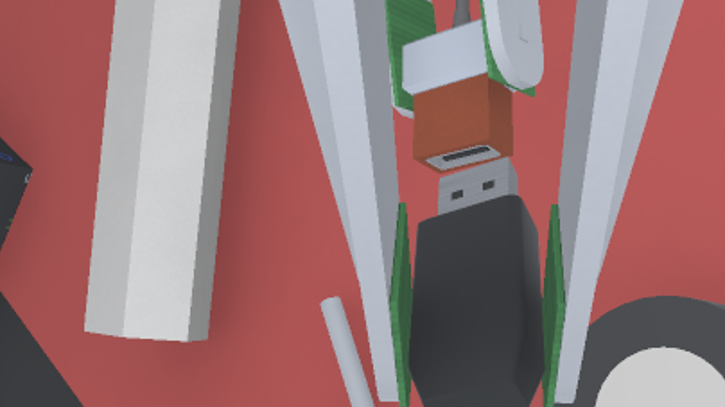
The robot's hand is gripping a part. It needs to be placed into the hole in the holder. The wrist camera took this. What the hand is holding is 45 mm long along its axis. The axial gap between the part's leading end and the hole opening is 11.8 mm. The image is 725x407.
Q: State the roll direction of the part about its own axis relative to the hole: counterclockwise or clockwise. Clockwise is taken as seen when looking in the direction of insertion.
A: clockwise
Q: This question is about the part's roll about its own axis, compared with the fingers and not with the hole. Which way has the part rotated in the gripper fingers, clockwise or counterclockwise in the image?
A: Counterclockwise
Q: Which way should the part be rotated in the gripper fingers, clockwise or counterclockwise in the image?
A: Clockwise
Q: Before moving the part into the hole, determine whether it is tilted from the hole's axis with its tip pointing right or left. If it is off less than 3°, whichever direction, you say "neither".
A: neither
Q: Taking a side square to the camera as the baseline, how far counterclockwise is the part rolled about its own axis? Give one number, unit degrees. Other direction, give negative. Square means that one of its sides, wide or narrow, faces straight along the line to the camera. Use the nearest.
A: 23
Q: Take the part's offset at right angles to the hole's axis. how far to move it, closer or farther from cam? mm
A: farther, 19.9 mm
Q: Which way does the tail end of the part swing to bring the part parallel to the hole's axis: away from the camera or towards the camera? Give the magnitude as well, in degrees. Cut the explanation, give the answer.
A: 28° away
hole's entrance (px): (463, 157)
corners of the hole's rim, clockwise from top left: (427, 160), (485, 145), (498, 154), (442, 168)
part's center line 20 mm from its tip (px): (477, 265)
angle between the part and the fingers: 90°
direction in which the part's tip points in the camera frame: [0.00, -0.76, 0.66]
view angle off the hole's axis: 67°
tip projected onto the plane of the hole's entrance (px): (477, 109)
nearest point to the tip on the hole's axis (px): (463, 217)
